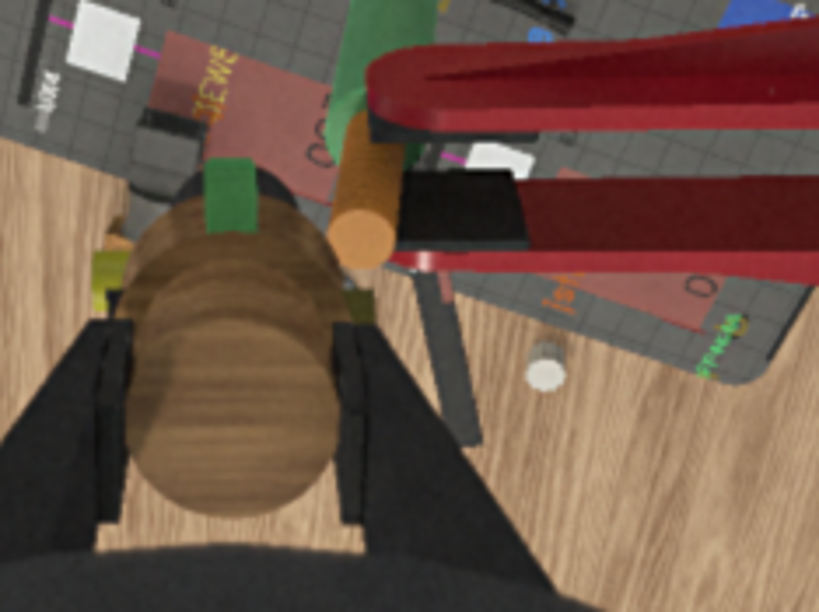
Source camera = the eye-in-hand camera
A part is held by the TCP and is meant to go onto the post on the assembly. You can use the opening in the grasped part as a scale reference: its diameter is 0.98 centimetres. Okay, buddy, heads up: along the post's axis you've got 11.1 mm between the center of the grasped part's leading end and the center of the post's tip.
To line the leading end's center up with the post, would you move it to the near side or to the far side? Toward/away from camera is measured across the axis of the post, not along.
far side

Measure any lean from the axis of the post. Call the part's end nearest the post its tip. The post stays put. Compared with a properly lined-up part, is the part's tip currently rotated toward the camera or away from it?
The tip is rotated 13° away from the camera.

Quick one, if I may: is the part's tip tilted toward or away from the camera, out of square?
Away

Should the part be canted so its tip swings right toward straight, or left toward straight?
Right

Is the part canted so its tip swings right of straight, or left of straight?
Left

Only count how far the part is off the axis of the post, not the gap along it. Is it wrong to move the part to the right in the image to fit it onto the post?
No

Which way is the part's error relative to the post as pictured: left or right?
Left

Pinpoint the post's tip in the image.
(360, 240)

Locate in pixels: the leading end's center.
(234, 227)

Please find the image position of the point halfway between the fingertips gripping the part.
(232, 371)

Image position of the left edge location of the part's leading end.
(167, 215)

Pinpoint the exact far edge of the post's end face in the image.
(353, 269)

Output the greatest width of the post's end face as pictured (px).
68

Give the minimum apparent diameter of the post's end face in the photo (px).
59

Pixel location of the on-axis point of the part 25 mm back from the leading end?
(233, 294)

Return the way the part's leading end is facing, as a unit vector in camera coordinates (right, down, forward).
[-0.04, -0.41, 0.91]

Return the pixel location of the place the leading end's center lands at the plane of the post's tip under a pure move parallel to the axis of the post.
(245, 186)
